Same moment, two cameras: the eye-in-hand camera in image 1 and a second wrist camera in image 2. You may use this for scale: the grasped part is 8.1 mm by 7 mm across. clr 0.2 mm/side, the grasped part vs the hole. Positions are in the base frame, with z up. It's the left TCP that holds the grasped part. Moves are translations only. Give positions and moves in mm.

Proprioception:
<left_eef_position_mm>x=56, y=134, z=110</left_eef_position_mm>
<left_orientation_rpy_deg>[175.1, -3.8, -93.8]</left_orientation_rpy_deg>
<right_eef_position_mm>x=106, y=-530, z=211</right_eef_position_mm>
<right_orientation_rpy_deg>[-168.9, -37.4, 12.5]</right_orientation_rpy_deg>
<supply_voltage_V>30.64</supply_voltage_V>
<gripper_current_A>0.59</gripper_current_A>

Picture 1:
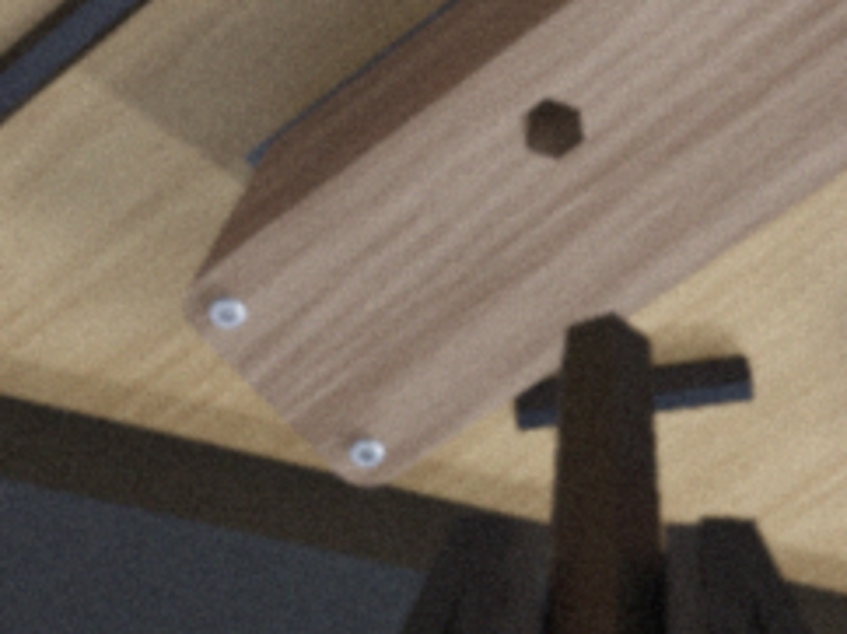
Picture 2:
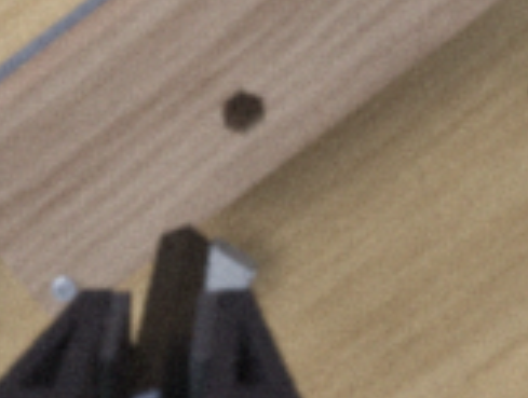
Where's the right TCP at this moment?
x=106, y=-530, z=211
